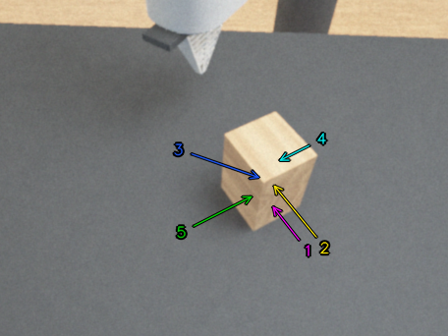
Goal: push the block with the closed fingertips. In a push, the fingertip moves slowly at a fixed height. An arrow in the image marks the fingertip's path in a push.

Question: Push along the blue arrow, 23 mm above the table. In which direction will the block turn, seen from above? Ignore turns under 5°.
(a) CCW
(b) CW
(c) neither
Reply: a
